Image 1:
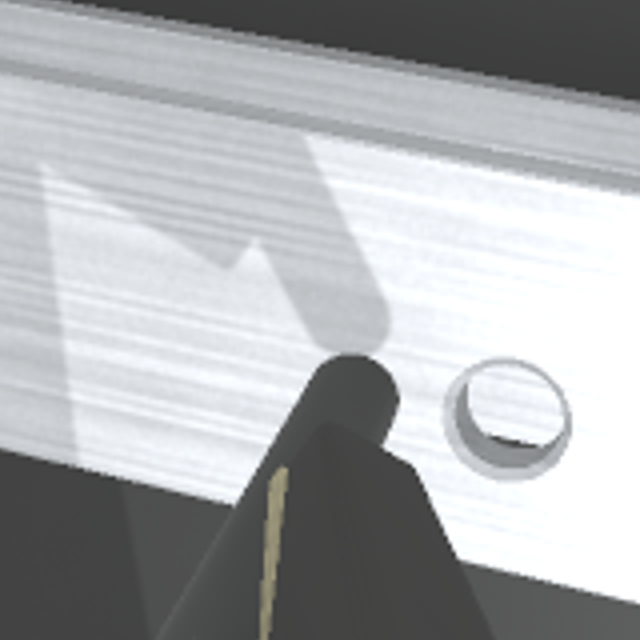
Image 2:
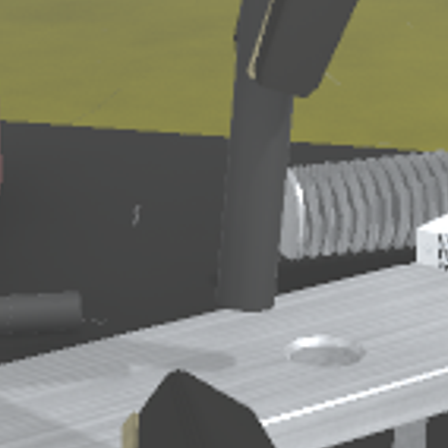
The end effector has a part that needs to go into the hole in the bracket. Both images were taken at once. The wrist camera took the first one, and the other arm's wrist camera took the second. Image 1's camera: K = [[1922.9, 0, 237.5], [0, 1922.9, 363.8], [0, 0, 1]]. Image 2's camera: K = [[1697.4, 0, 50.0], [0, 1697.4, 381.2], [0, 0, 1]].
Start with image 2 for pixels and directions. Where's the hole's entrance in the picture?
(324, 351)

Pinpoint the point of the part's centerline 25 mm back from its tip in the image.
(261, 117)

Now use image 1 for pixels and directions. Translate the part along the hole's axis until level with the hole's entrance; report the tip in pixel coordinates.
(380, 366)

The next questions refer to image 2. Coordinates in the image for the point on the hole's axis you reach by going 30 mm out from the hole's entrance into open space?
(330, 139)

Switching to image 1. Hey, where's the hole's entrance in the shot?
(506, 420)

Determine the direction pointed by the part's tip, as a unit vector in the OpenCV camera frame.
[0.23, -0.32, 0.92]

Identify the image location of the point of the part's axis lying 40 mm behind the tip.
(245, 606)

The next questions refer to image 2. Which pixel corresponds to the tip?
(244, 302)

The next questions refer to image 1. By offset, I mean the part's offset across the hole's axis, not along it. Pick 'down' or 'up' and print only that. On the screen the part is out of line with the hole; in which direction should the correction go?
down

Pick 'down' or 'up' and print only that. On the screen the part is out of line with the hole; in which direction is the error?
up

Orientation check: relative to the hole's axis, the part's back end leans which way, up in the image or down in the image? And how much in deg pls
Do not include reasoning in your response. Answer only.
Down, 1.0°

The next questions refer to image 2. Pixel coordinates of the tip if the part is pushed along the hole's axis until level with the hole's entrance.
(244, 364)

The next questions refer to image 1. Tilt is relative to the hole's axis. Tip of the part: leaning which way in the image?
Left

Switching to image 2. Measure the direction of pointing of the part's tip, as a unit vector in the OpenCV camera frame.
[-0.04, 0.93, 0.36]

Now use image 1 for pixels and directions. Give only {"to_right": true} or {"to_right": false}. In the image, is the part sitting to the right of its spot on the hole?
{"to_right": false}

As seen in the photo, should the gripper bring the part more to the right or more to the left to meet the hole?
It should bring it more to the right.

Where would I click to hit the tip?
(353, 397)
